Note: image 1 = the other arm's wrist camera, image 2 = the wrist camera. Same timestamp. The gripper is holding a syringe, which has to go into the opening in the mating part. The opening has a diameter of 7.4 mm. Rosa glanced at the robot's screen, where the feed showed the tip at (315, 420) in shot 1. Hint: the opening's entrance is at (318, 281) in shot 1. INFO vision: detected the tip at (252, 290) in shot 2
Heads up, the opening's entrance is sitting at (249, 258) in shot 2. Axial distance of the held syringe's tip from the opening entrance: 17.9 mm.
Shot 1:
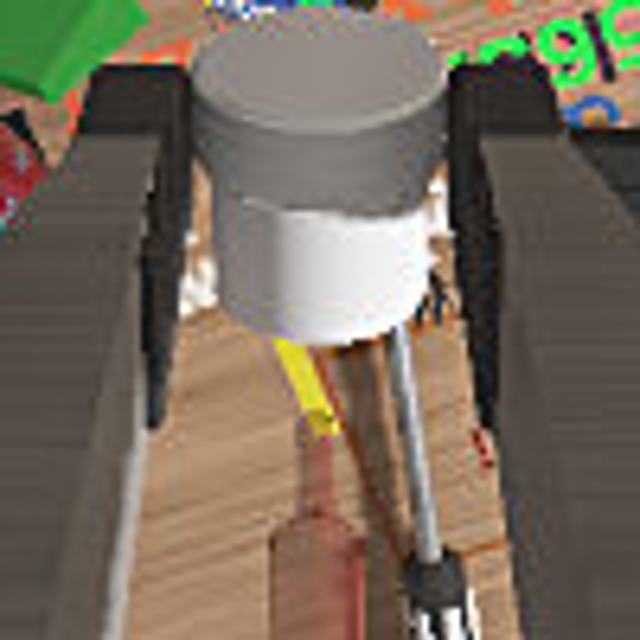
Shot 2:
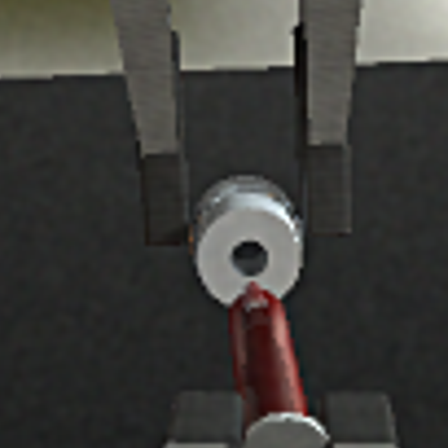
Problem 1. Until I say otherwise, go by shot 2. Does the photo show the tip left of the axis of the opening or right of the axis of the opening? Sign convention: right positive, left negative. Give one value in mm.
-0.2
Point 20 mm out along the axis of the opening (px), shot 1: (318, 445)
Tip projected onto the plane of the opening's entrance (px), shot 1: (315, 273)
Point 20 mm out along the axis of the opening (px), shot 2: (253, 286)
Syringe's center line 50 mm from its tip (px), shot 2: (266, 380)
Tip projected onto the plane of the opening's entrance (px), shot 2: (248, 266)
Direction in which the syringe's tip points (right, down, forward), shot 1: [-0.02, -0.86, -0.51]
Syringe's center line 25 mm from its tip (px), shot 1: (315, 605)
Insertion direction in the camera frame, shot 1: [-0.02, -0.86, -0.51]

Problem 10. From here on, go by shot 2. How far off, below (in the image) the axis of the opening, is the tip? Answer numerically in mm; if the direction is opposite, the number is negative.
1.4

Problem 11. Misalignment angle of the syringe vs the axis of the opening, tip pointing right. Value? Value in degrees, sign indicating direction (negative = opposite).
0

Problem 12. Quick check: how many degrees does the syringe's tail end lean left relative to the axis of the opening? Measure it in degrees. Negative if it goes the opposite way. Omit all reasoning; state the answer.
0
